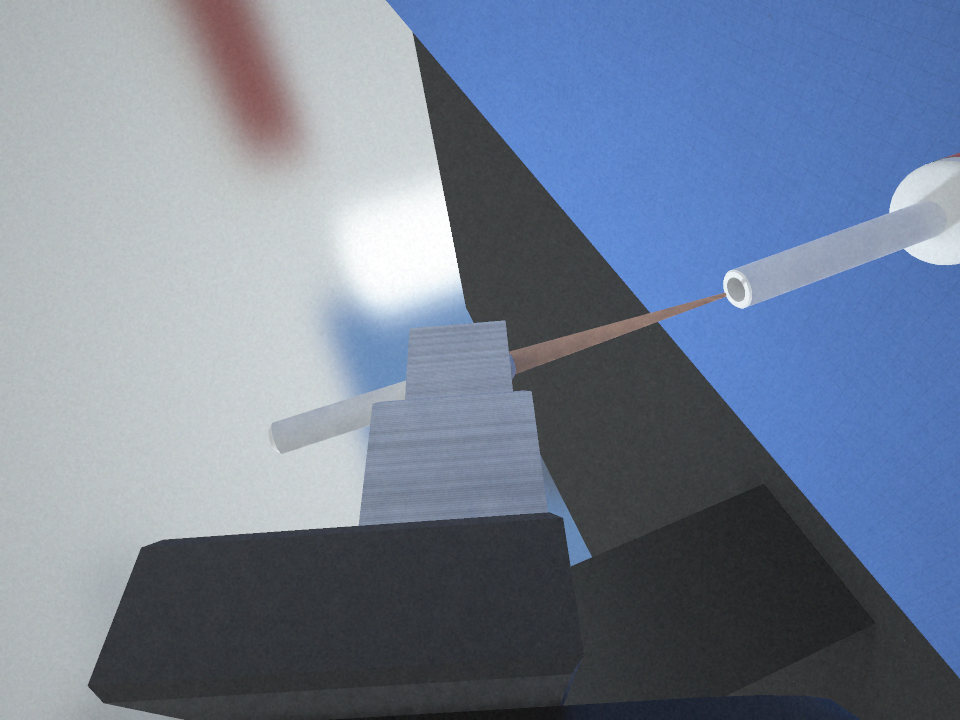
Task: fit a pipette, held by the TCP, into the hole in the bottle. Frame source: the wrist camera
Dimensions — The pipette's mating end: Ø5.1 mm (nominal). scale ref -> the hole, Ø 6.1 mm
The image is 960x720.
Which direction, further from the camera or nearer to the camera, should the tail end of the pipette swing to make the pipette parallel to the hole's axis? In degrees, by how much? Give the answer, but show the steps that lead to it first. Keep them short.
Leading end at (725, 294)
50 mm back along its center line: (528, 357)
If it were straight, that would be at (529, 366)
The difference has a component of 1.6 px nearer to the camera
At about 1.0 px/mm, that's 1.6 / 1.0 = 1.6 mm
Its tail end leans asin(1.6 / 50) = 2° that way, so its leading end points further from the camera
Answer: 2° further
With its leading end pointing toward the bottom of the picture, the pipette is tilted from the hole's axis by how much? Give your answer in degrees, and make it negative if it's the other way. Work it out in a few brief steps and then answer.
Leading end at (725, 294)
50 mm back along its center line: (528, 357)
If it were straight, that would be at (529, 366)
The difference has a component of 8.4 px toward the top of the picture
At about 4.52 px/mm, that's 8.4 / 4.52 = 1.9 mm
Its tail end leans asin(1.9 / 50) = 2° that way, so its leading end points toward the bottom of the picture
Answer: 2
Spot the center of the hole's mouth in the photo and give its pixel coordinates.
(735, 289)
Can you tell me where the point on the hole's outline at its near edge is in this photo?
(743, 286)
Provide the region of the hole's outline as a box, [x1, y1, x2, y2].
[727, 277, 745, 301]
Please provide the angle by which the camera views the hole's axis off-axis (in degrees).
55
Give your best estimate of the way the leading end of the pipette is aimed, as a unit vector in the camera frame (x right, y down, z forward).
[0.94, -0.30, 0.16]
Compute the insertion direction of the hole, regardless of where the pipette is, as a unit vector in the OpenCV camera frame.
[0.93, -0.34, 0.13]
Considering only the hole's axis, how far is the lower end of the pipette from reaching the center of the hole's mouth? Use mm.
2.9 mm
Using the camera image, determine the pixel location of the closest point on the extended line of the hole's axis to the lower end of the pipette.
(725, 293)
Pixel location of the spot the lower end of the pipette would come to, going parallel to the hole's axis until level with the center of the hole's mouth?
(735, 290)
